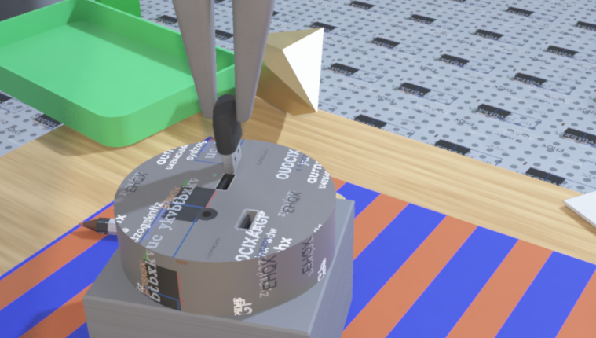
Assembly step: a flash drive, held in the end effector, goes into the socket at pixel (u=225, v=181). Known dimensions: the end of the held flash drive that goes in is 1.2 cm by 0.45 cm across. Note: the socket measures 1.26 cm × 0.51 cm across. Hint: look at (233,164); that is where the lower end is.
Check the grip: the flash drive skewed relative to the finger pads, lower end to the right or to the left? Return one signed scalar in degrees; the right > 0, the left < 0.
2

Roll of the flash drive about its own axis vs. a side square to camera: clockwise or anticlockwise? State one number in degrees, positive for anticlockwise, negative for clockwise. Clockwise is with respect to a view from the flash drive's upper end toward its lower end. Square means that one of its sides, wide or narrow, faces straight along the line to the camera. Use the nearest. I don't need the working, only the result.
-21

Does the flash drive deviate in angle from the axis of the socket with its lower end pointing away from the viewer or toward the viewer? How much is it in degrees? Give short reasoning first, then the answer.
If it were straight, the flash drive would be seen about 59° from end-on
It's seen about 50° from end-on
Its upper end leans 59 - 50 = 9° toward the viewer, so its lower end points away from the viewer
Final answer: away, 9°

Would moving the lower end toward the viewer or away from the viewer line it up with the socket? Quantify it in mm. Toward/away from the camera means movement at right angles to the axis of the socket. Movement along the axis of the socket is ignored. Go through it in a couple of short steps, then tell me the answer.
Lower end at (233,164), socket at (225,181)
Gap along the axis ≈ 1.2 mm
Pushed straight in, it lands at (233,166)
Its miss has a component of 14.4 px away from the viewer
Scale that way ≈ 1.25 px/mm
Offset = 14.4 / 1.25 = 11.5 mm
Final answer: toward, 11.5 mm

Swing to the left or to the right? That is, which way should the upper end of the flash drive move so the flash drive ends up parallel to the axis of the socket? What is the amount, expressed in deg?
right, 5°

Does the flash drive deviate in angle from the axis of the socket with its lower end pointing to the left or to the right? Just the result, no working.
right

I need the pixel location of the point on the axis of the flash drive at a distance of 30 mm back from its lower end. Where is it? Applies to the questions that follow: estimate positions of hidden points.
(224,108)

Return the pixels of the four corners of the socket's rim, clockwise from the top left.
(224,173), (235,174), (226,190), (214,189)

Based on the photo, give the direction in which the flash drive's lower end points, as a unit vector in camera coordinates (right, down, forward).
[0.10, 0.76, 0.65]

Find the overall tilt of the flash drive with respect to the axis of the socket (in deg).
10°
